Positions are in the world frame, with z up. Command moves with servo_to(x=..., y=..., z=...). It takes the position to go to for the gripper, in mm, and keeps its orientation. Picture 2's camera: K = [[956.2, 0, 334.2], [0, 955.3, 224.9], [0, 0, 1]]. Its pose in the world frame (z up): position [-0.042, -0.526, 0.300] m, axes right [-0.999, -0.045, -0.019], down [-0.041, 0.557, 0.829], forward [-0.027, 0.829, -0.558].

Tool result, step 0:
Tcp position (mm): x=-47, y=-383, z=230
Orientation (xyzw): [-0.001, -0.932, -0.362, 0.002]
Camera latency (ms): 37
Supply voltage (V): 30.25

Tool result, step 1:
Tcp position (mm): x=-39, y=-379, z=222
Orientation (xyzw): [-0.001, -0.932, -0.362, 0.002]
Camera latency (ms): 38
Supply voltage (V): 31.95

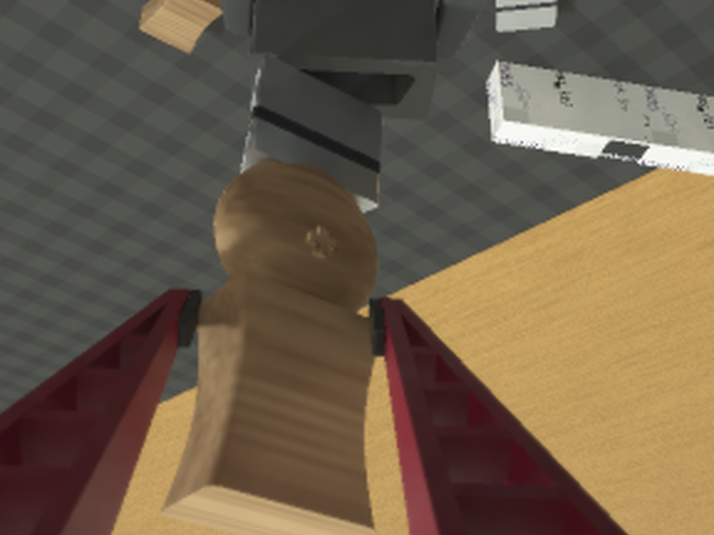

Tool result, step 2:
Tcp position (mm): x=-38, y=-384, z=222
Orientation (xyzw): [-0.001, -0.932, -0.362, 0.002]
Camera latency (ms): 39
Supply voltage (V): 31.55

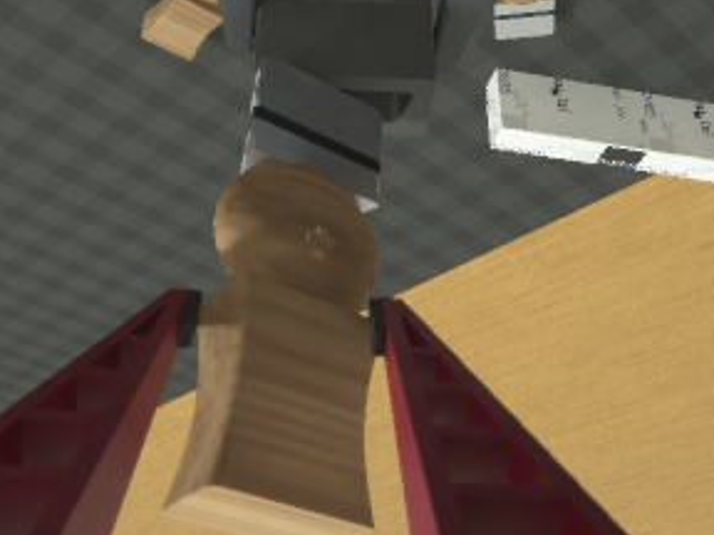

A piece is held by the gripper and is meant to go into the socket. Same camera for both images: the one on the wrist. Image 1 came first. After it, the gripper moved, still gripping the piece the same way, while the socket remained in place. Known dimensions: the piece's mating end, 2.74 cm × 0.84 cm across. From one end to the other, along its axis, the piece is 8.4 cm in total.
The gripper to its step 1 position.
servo_to(x=-39, y=-379, z=222)
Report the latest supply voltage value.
31.55 V
